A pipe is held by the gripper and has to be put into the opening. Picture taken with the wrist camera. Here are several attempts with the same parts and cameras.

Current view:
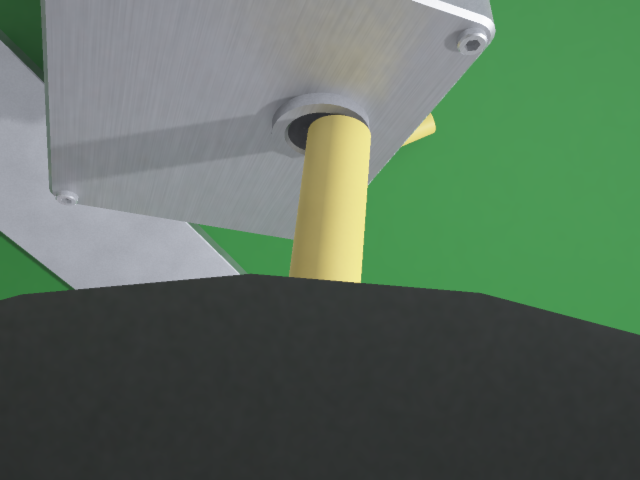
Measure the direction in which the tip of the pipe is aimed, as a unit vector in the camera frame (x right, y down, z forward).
[0.09, -0.89, 0.45]

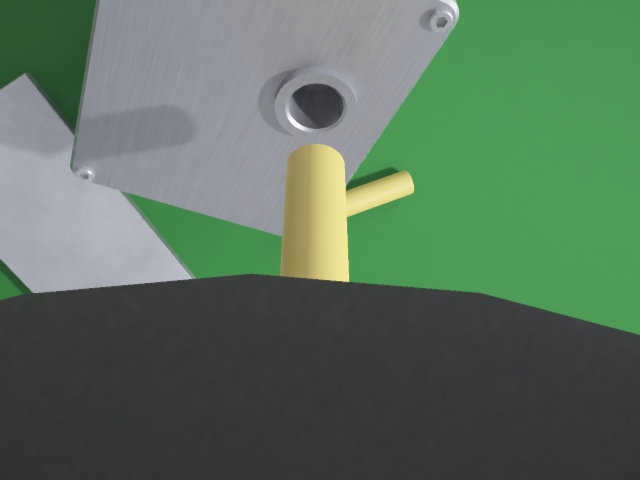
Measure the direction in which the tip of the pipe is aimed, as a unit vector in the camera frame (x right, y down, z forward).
[0.00, -0.77, 0.64]

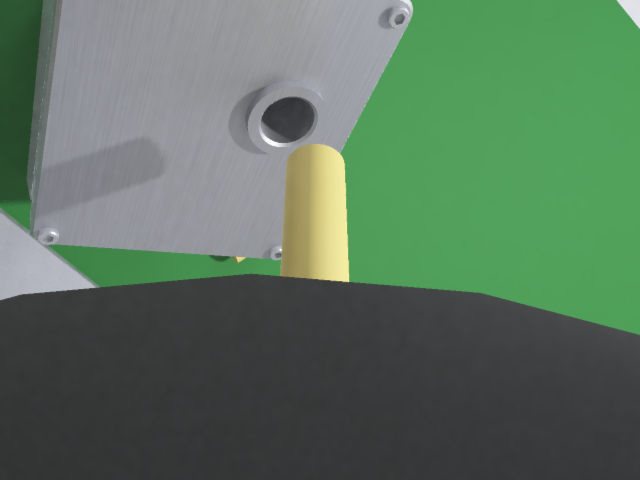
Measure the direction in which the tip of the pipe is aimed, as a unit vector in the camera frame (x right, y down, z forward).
[0.00, -0.77, 0.64]

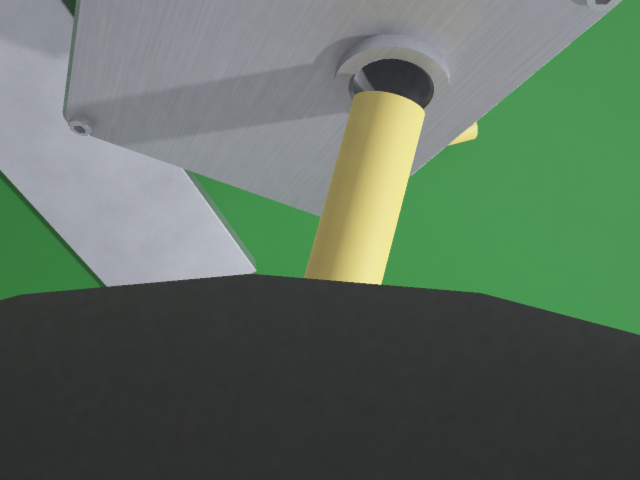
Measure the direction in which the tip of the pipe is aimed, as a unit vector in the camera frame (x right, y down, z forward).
[0.26, -0.96, 0.13]

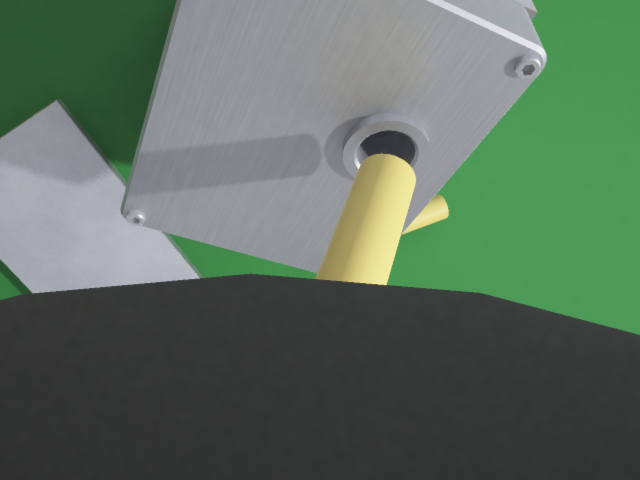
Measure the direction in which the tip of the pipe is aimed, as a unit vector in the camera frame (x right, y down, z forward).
[0.29, -0.72, 0.63]
